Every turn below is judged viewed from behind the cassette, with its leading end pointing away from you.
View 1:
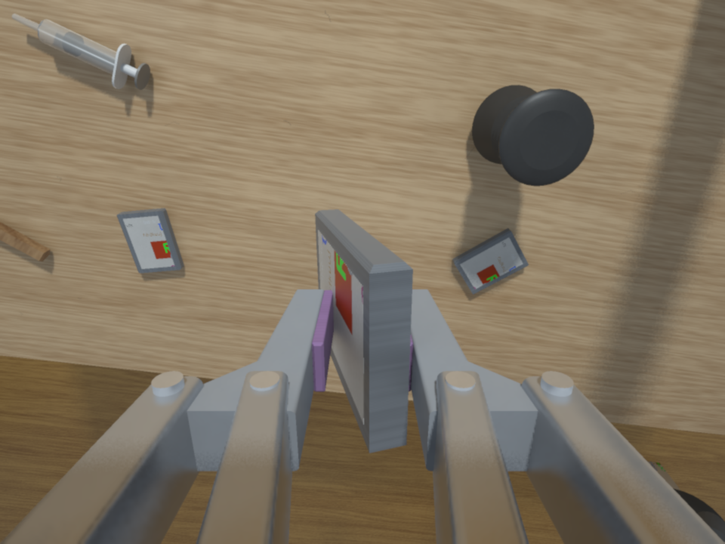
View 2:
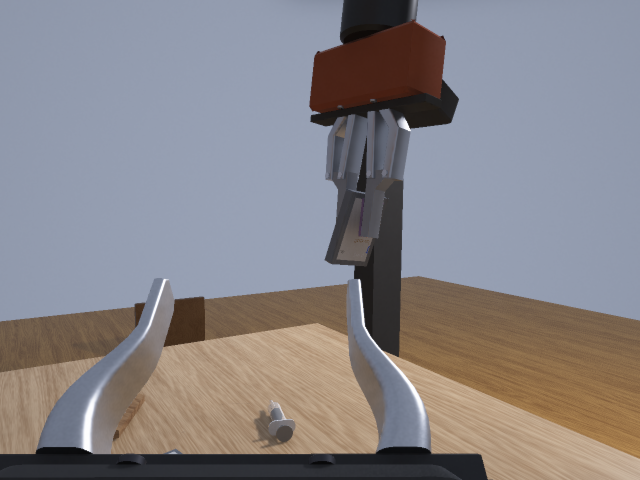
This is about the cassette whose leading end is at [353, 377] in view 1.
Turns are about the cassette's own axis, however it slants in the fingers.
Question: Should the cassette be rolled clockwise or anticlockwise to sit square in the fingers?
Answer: Clockwise
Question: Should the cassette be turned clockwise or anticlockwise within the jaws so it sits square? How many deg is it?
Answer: Clockwise, 16 degrees
